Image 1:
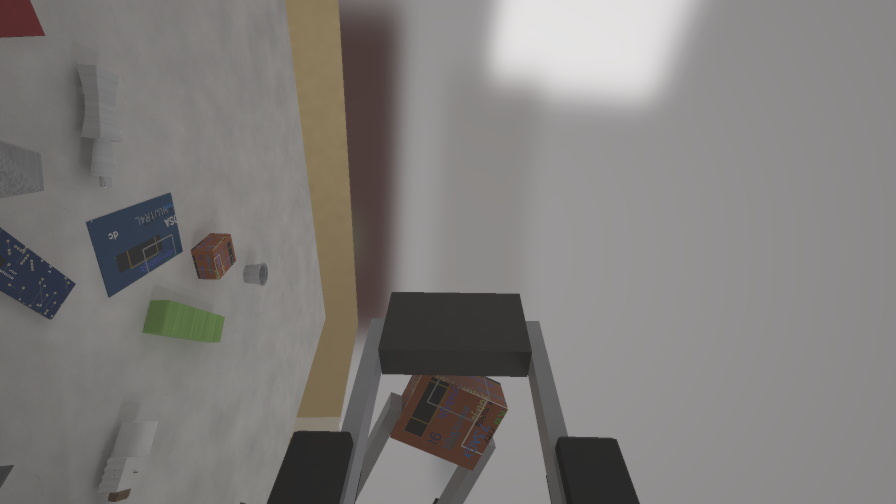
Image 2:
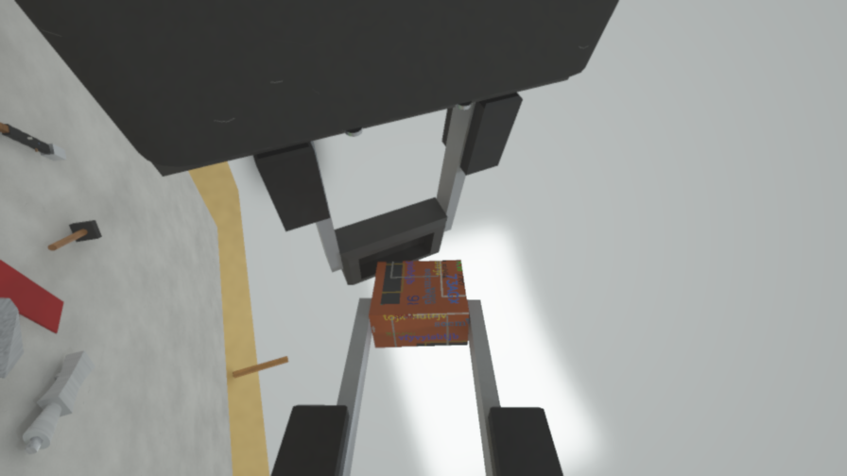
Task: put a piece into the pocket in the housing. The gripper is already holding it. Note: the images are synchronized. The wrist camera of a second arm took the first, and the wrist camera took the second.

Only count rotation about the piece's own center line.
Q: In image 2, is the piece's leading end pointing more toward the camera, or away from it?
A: away
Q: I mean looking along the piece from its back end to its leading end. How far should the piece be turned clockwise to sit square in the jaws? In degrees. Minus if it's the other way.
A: 3
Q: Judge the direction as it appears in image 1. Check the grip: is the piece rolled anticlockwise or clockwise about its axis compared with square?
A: clockwise
